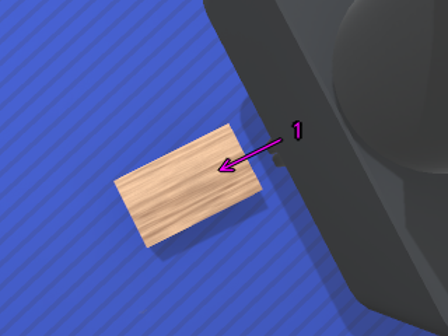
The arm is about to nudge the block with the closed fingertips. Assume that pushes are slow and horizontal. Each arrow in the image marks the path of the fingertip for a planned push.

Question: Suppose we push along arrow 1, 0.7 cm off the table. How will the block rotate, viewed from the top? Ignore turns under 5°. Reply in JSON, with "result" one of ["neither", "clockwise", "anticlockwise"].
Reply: {"result": "neither"}
